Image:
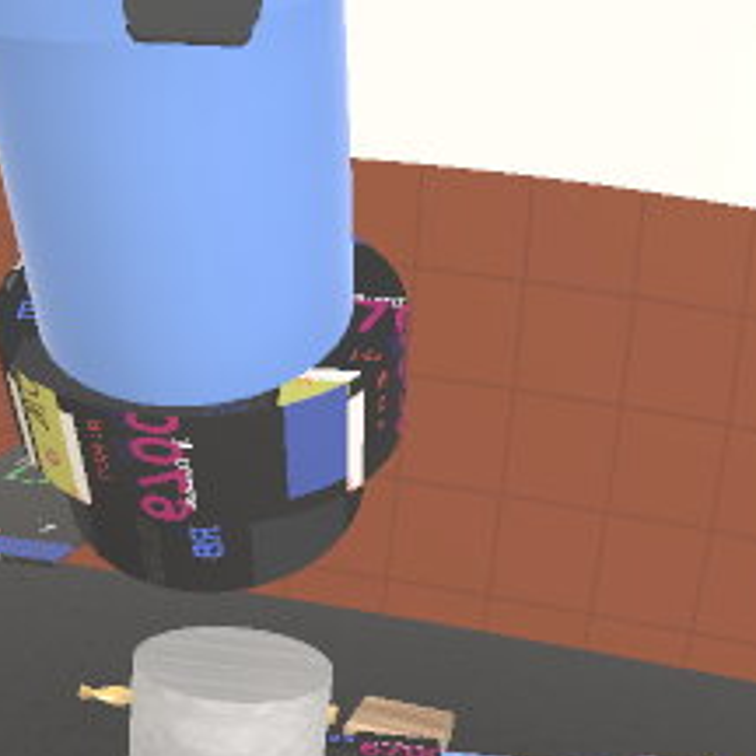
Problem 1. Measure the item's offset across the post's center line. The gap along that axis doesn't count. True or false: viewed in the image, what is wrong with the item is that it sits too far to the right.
False

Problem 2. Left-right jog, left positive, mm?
-2.9 mm

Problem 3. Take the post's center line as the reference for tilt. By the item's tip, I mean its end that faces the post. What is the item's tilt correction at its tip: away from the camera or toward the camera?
The tip needs 32.8° toward the camera.

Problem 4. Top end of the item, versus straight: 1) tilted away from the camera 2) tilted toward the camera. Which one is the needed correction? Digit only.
1

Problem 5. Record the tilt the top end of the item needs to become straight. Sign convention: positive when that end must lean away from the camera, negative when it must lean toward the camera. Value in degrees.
32.8°

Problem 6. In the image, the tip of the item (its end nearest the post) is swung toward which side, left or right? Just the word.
right

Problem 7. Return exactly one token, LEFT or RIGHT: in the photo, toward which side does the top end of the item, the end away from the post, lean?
LEFT
